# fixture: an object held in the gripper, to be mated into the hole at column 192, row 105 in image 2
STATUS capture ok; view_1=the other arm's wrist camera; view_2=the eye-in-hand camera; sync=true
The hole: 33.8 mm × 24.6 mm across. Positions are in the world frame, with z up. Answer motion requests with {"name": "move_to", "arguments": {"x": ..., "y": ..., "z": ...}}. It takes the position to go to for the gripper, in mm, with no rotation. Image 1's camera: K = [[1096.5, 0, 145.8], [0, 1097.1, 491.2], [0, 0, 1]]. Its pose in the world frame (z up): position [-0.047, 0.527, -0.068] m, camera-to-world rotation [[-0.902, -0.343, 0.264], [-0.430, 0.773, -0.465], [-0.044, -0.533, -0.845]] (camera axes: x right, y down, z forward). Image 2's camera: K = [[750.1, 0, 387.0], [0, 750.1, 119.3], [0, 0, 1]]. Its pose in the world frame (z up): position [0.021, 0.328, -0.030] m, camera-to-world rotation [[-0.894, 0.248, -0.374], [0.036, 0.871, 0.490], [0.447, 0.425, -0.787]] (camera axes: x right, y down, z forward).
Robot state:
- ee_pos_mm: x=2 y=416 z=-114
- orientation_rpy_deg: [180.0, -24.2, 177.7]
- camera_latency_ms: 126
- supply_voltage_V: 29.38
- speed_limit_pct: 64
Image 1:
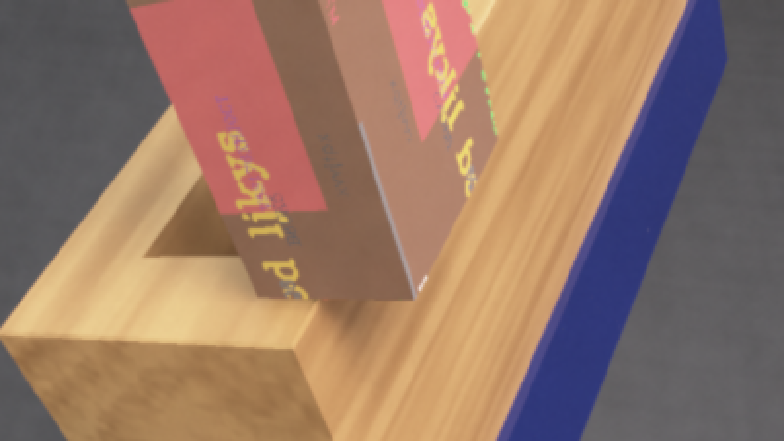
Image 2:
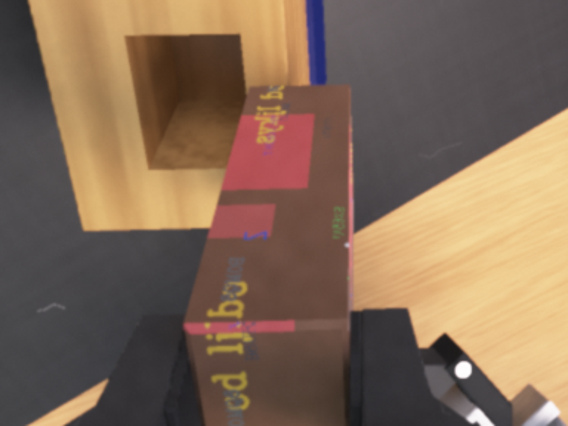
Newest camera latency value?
126 ms
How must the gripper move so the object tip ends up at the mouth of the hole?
{"name": "move_to", "arguments": {"x": 24, "y": 404, "z": -124}}
